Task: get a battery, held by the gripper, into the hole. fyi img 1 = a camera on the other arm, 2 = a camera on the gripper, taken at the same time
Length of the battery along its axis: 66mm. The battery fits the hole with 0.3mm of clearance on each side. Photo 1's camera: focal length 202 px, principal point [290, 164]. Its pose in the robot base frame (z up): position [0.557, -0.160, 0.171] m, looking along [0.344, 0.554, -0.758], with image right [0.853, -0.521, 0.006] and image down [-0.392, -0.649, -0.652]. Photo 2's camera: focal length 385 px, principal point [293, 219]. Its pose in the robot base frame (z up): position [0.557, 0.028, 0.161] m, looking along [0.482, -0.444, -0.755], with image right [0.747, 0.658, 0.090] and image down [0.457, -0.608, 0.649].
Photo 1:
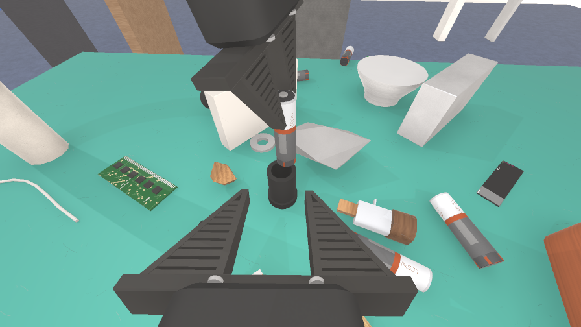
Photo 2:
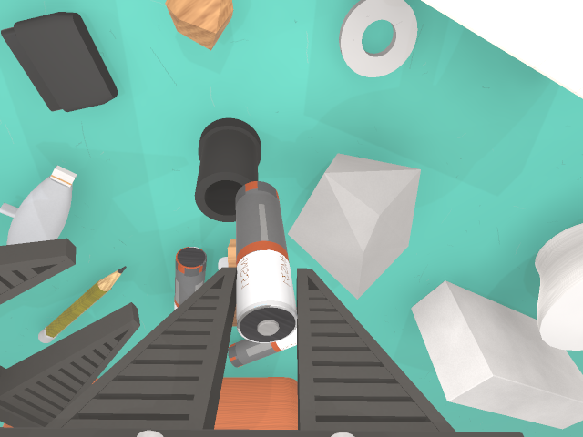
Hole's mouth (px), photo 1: [281, 170]
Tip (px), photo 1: [286, 159]
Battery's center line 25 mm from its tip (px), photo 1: [285, 139]
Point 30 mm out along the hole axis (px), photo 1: [280, 146]
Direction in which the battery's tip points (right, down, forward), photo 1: [0.02, 0.68, 0.73]
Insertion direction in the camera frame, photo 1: [-0.01, 0.65, 0.76]
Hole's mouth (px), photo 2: [227, 198]
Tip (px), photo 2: [257, 198]
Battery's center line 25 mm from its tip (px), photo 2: [260, 237]
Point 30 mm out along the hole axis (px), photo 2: [223, 248]
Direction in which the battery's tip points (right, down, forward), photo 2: [-0.12, -0.62, 0.78]
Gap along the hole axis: 0.5 mm
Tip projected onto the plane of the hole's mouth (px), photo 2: [257, 197]
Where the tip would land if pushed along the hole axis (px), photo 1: [286, 160]
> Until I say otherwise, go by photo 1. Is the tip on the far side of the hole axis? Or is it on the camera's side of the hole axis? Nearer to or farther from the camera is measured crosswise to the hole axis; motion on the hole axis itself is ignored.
Far side
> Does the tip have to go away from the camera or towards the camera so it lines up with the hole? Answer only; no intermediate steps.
Towards
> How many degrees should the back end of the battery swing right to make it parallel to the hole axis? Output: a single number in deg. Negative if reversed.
+1.4
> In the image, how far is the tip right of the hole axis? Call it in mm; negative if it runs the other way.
+4.8
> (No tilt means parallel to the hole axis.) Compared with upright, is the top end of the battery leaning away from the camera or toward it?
away
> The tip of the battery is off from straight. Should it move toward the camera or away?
away
